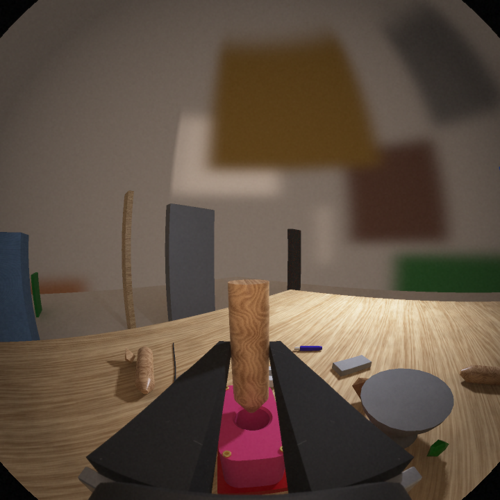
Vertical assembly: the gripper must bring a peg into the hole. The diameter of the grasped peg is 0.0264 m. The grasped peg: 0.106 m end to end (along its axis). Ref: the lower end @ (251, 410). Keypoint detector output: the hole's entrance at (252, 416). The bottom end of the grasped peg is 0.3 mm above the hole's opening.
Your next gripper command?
Shift the peg 1 mm right and 8 mm towards the camera. Then push it straight in.
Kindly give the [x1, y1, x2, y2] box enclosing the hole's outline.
[234, 406, 269, 429]
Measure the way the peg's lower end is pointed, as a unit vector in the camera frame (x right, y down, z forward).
[0.02, 1.00, -0.03]
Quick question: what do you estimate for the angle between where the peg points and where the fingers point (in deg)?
92
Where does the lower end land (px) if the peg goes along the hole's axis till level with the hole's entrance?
(251, 410)
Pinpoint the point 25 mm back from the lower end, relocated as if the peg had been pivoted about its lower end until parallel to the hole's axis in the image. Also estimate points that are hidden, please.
(251, 387)
